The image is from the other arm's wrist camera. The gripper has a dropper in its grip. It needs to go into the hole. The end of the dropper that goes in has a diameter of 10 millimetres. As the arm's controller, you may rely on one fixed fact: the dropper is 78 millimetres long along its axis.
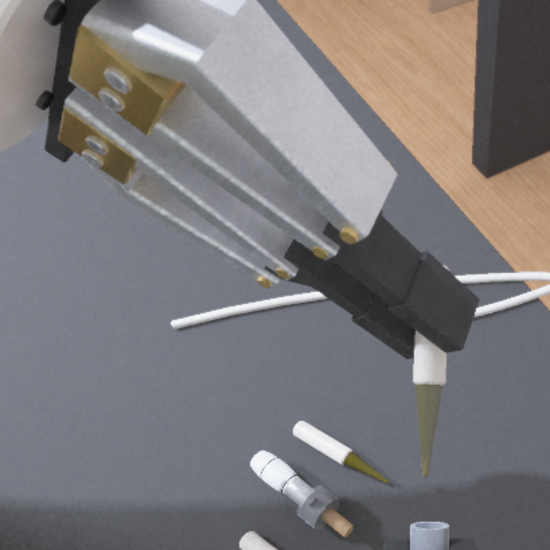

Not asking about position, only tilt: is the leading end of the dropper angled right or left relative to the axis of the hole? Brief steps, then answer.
Leading end at [425, 476]
30 mm back along its center line: [428, 394]
If it were straight, that would be at [426, 394]
The difference has a component of 2.8 px right
At about 2.68 px/mm, that's 2.8 / 2.68 = 1.0 mm
Its tail end leans asin(1.0 / 30) = 2° that way, so its leading end points left
Final answer: left

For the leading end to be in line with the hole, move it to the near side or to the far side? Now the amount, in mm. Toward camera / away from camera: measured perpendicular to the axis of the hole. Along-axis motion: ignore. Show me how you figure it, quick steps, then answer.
Leading end at [425, 476], hole at [429, 525]
Gap along the axis ≈ 16.8 mm
Pushed straight in, it lands at [424, 522]
Its miss has a component of 2.6 px to the far side
Scale that way ≈ 0.6 px/mm
Offset = 2.6 / 0.6 = 4.3 mm
Final answer: 4.3 mm to the near side

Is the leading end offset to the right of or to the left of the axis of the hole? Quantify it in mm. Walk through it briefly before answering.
Leading end at [425, 476], hole at [429, 525]
Gap along the axis ≈ 16.8 mm
Pushed straight in, it lands at [424, 522]
Its miss has a component of 5.0 px left
Scale that way ≈ 2.77 px/mm
Offset = 5.0 / 2.77 = 1.8 mm
Final answer: 1.8 mm left

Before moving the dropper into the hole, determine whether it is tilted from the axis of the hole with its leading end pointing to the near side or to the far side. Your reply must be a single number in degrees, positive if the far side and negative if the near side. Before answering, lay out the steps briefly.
If it were straight, the dropper would be seen about 83° from end-on
It's seen about 81° from end-on
Its tail end leans 83 - 81 = 2° to the near side, so its leading end points to the far side
Final answer: 2
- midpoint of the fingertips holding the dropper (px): [441, 330]
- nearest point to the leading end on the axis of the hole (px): [430, 477]
